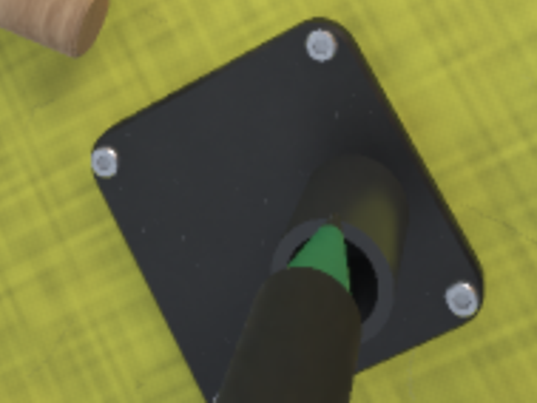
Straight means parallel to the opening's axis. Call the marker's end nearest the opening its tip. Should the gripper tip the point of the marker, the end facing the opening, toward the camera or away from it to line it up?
Away from it
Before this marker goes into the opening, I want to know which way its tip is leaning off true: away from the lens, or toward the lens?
Toward the lens
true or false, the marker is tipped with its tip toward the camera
true
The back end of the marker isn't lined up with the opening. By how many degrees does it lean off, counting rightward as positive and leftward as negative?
+2°
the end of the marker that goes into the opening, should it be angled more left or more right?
right
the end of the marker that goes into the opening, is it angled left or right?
left
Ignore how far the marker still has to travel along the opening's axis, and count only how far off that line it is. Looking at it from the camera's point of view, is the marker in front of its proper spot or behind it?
front
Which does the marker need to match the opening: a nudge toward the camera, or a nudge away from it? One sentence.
It needs a nudge away from the camera.
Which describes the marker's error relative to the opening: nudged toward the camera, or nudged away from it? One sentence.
It's nudged toward the camera.
